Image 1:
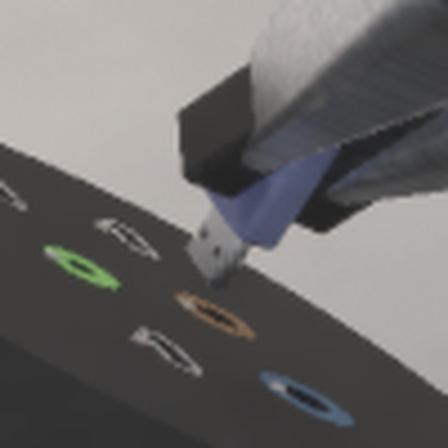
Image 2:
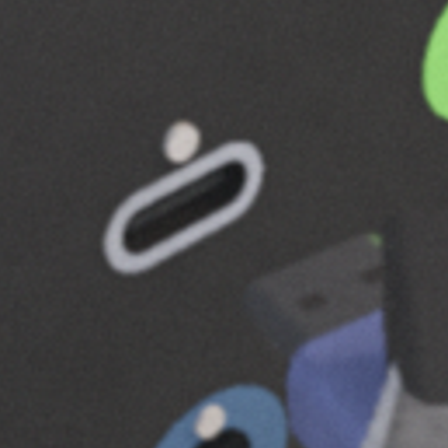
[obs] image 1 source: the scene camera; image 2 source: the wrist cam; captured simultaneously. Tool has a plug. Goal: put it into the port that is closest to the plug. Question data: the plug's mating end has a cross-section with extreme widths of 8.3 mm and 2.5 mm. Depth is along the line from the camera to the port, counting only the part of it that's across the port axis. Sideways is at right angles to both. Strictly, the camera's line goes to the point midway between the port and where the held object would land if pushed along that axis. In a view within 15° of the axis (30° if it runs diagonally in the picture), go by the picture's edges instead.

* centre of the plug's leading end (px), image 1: [204, 270]
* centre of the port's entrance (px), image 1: [170, 351]
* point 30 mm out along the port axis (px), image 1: [296, 115]
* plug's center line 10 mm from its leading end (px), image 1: [251, 197]
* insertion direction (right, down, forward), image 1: [-0.47, 0.86, 0.18]
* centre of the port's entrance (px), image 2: [185, 206]
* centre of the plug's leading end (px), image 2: [308, 273]
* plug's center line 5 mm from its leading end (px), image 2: [363, 326]
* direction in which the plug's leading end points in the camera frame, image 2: [-0.49, -0.50, 0.71]
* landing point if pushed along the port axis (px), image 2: [186, 189]
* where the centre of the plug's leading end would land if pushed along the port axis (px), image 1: [162, 348]

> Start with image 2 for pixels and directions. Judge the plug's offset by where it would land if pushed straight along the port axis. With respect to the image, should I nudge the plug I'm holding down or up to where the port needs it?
down

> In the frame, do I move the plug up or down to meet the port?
down

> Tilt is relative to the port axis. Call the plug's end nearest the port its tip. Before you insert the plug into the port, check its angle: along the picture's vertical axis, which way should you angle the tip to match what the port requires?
Down

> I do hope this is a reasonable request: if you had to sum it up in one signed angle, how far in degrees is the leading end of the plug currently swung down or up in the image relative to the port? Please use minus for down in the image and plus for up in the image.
+7°

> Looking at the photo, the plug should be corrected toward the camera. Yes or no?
No

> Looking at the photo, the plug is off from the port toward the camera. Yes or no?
Yes

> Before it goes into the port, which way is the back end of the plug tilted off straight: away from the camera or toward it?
The back end is tilted 6° toward the camera.

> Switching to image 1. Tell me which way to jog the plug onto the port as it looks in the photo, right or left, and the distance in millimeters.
Right, 1.0 millimeters

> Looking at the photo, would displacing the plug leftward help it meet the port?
No
